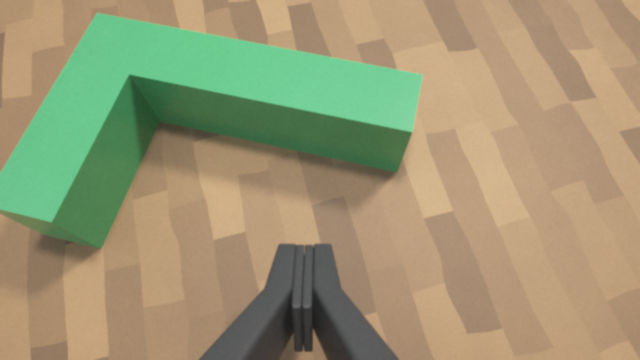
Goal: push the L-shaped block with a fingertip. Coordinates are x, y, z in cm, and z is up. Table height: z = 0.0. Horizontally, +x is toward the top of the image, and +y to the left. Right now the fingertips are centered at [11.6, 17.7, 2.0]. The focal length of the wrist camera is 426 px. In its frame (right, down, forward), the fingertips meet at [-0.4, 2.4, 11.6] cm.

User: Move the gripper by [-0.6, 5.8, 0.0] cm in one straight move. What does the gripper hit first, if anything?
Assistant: Nothing

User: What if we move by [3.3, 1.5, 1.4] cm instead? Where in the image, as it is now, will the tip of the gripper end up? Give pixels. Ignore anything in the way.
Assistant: [252, 135]

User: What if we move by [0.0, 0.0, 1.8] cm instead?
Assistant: [302, 249]

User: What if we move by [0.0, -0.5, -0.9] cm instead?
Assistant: [324, 272]
